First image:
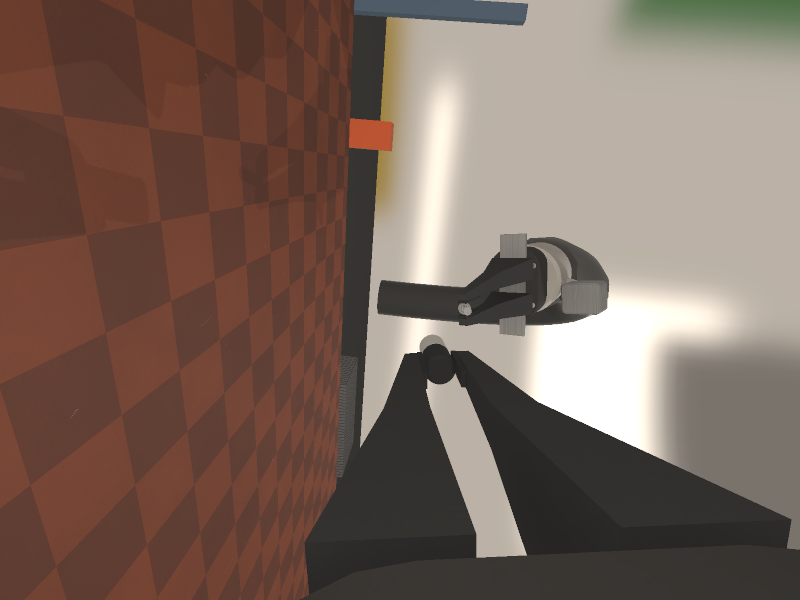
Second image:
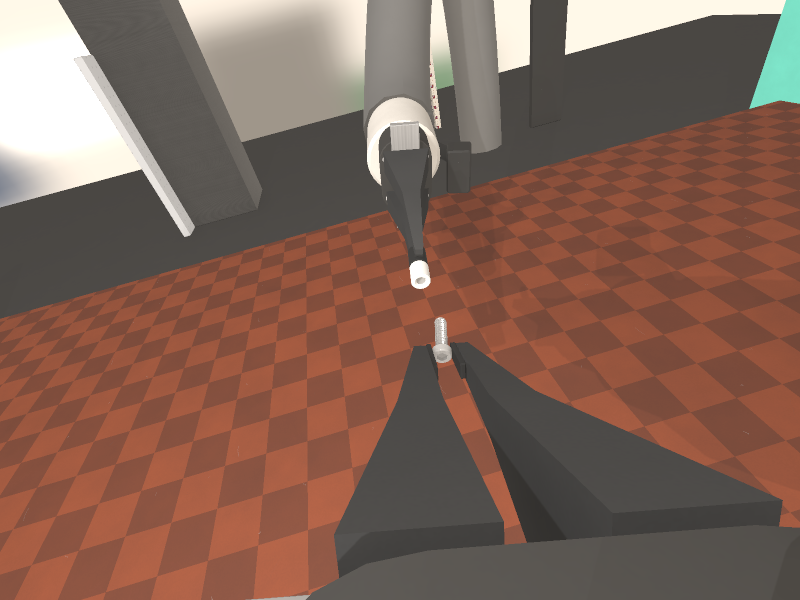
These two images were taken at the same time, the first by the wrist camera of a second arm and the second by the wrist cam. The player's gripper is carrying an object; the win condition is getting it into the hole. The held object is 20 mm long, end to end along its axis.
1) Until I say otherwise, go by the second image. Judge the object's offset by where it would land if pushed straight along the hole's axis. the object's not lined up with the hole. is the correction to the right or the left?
to the left

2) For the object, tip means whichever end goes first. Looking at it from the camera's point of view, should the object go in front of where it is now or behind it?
behind

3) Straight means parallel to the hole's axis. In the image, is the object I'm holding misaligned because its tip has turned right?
Yes

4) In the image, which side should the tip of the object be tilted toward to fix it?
Left

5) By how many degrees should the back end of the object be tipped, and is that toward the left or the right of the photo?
5°, toward the right.

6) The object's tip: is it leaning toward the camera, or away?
away

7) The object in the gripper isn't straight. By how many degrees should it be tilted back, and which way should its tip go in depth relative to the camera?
6°, tip toward the camera
